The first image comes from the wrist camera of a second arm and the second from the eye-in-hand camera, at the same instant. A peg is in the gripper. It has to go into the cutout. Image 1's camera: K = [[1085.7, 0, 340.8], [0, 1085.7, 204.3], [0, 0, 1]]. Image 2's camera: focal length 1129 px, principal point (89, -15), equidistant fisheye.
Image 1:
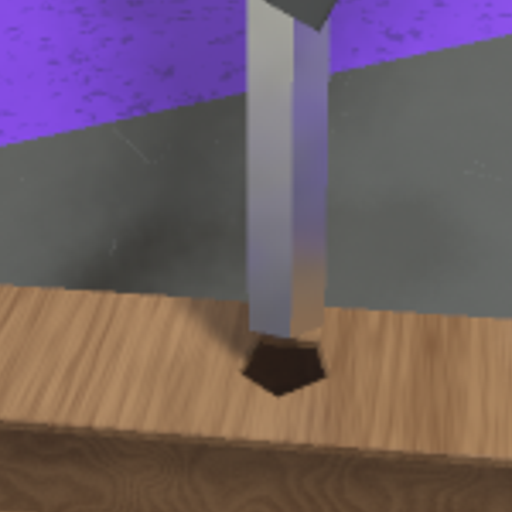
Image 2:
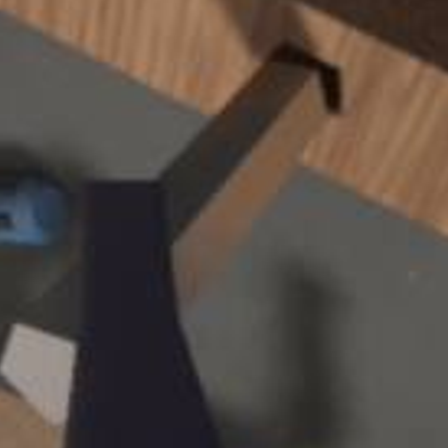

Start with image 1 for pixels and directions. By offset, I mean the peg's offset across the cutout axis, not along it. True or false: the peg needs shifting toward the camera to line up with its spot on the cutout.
True
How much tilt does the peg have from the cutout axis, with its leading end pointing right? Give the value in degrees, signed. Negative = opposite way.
-1.7
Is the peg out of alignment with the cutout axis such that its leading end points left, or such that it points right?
left
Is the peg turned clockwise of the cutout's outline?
No.
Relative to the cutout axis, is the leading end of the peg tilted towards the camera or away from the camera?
towards
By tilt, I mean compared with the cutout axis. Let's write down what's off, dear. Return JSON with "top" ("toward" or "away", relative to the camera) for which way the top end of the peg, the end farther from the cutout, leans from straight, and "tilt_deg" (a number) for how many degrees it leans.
{"top": "away", "tilt_deg": 18.3}
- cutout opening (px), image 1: (283, 362)
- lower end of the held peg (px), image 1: (284, 323)
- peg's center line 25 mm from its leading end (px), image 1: (285, 187)
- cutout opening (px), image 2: (301, 84)
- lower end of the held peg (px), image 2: (288, 97)
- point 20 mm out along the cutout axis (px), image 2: (248, 167)
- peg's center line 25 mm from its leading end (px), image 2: (228, 170)
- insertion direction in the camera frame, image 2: [0.52, -0.58, 0.63]
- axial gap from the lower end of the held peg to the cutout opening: 6.5 mm
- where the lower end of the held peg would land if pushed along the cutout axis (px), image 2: (304, 71)
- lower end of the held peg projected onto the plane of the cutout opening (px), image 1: (285, 350)
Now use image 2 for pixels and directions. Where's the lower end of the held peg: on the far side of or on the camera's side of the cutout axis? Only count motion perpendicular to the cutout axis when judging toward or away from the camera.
camera's side
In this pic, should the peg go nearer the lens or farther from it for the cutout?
Farther
